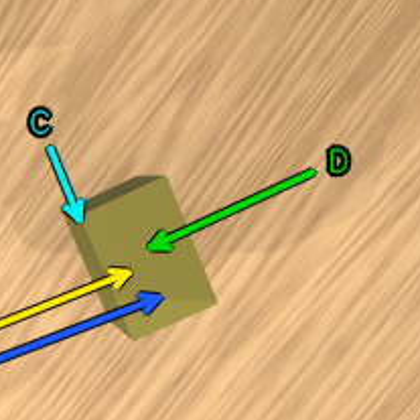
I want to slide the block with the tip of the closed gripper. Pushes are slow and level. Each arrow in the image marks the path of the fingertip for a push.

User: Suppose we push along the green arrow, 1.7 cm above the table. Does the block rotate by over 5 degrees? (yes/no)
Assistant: no
